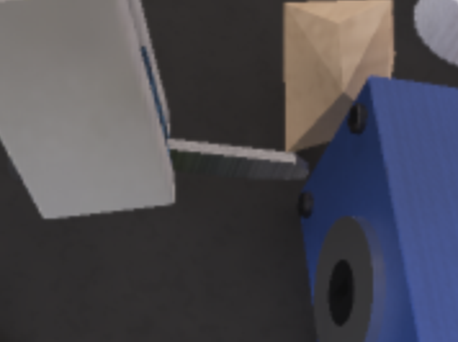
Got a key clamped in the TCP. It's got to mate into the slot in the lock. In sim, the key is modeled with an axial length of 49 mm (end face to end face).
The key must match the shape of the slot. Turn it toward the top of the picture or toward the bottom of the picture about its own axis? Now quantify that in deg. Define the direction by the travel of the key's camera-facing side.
Hard to tell from this view: probably between 25° up and 10° down. A closer look or another angle would help.
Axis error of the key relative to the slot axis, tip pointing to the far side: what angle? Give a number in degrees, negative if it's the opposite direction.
0
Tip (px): (306, 170)
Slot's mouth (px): (341, 292)
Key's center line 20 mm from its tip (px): (194, 158)
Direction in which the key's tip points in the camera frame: [0.93, 0.03, 0.37]
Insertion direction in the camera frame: [0.93, 0.02, 0.38]
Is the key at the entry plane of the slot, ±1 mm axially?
No
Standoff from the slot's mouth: 8 mm
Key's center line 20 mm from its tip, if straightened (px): (194, 159)
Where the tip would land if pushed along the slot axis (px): (346, 174)
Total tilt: 1°
